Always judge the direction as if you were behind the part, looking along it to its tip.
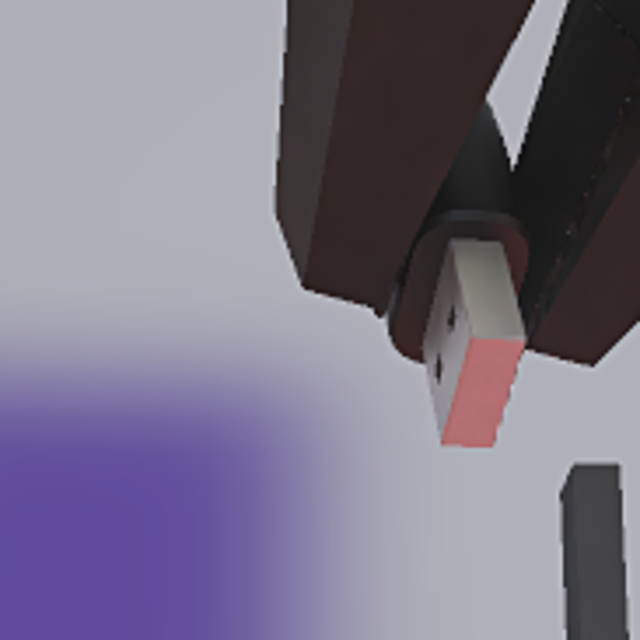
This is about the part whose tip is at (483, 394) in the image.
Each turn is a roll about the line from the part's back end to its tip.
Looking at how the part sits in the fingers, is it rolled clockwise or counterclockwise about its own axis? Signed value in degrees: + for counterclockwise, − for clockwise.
-13
